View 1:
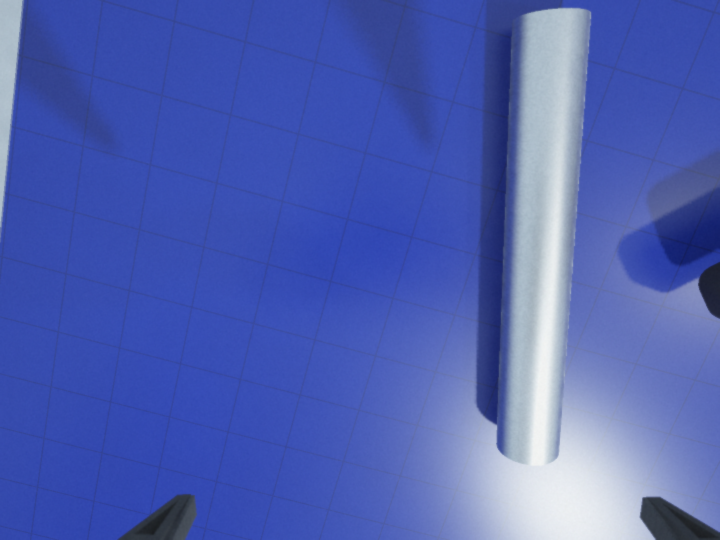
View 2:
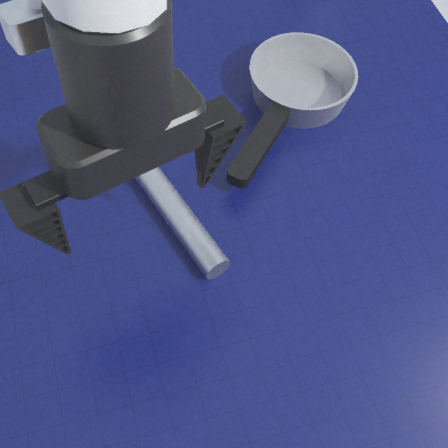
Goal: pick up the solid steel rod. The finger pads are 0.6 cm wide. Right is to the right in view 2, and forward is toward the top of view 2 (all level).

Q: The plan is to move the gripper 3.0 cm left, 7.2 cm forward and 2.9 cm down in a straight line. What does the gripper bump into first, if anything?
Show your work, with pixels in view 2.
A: Path of the gripper's tip: (137, 216) to (111, 163)
Height above the table: 9.4 cm to 6.4 cm
Nothing is in the way.
Answer: Nothing
